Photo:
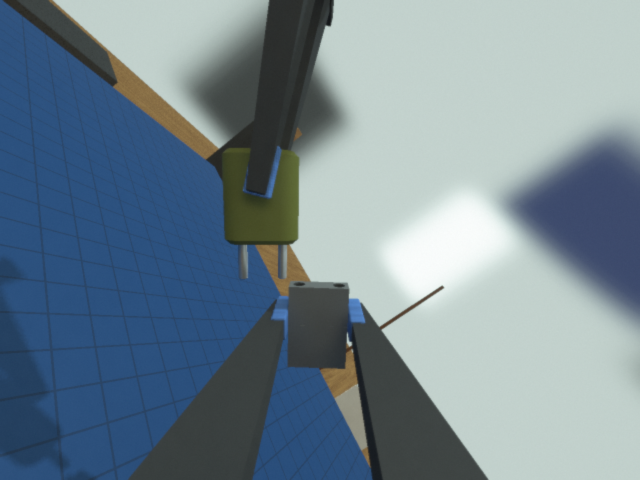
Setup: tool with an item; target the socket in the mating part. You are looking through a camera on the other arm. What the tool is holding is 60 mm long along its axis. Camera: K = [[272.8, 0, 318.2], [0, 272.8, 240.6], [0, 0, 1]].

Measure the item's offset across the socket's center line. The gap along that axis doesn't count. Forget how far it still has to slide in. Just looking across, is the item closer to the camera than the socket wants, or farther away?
farther away

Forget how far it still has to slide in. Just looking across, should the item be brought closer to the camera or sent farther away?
closer

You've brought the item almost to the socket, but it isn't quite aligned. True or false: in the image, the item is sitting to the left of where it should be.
True
